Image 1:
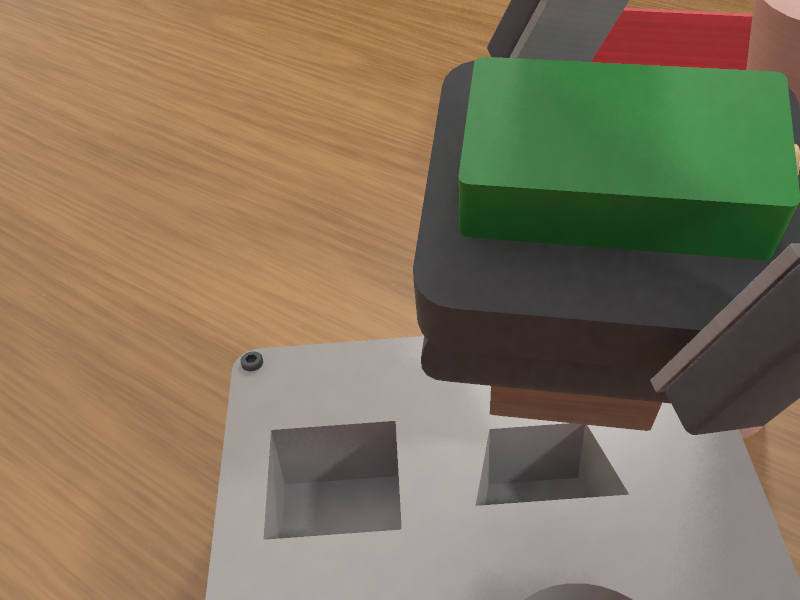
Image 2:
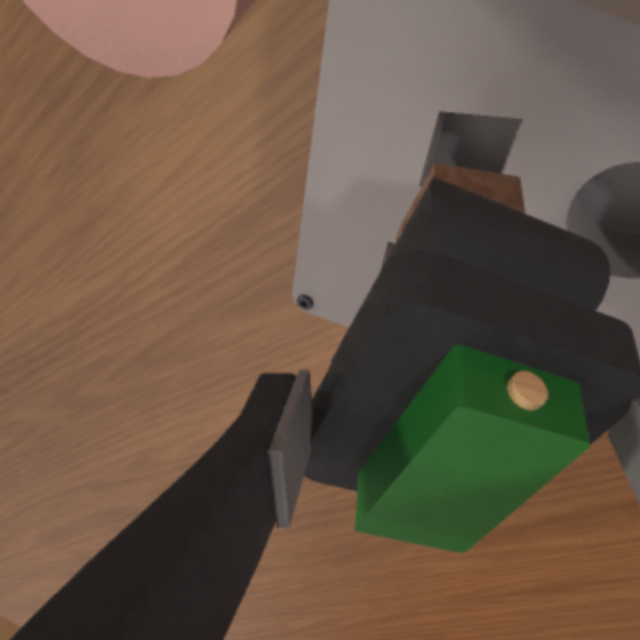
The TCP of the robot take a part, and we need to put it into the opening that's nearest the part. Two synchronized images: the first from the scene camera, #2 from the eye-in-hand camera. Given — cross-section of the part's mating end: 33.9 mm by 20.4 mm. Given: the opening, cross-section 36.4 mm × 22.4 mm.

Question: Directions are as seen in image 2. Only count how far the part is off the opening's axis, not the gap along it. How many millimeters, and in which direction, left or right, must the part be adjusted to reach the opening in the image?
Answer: 1.3 mm, left

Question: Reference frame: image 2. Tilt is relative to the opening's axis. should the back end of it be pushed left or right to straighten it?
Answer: left

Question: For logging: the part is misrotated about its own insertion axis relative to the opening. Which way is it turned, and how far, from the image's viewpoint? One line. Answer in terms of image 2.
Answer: clockwise 12 degrees

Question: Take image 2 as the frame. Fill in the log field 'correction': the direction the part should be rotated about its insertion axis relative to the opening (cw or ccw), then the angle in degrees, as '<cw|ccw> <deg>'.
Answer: ccw 12

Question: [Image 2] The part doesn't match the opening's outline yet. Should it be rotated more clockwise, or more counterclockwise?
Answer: It should be rotated more counterclockwise.

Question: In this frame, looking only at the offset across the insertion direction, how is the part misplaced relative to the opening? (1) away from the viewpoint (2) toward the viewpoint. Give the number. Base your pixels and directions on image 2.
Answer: 2
